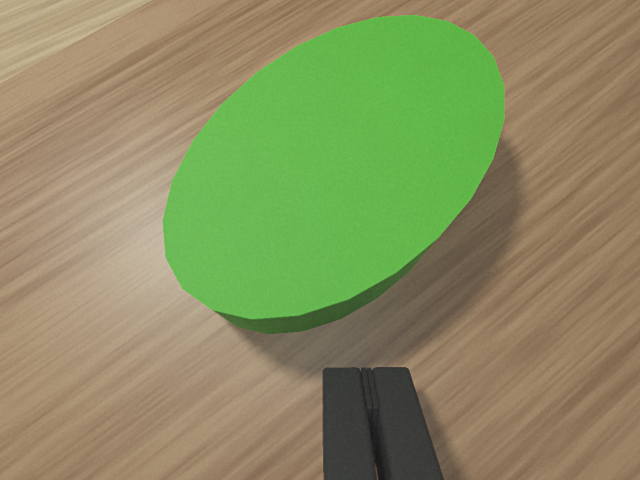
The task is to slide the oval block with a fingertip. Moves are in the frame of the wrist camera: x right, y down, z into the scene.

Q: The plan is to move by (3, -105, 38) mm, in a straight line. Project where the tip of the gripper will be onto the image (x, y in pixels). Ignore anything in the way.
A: (362, 93)

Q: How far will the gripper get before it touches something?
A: About 16 mm

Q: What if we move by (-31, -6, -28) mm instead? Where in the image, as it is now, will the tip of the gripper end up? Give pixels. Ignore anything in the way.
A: (249, 410)
